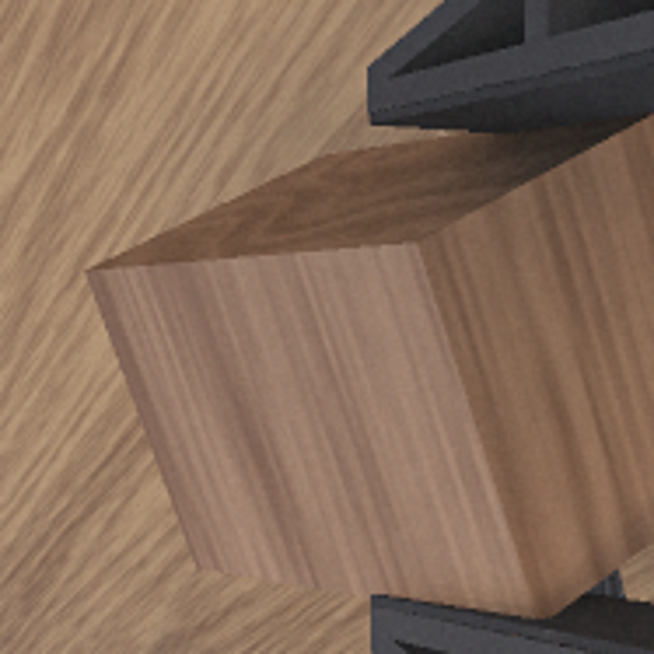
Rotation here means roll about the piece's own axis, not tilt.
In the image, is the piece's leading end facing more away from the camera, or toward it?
Away
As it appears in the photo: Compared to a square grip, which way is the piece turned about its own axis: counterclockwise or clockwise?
Counterclockwise
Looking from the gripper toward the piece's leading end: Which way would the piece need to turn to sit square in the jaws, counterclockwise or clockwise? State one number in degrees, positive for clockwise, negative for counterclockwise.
24
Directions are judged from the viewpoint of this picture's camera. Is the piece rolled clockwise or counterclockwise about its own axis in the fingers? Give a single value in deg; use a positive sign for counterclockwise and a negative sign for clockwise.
24
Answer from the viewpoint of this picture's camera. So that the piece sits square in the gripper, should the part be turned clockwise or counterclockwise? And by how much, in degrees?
24° clockwise
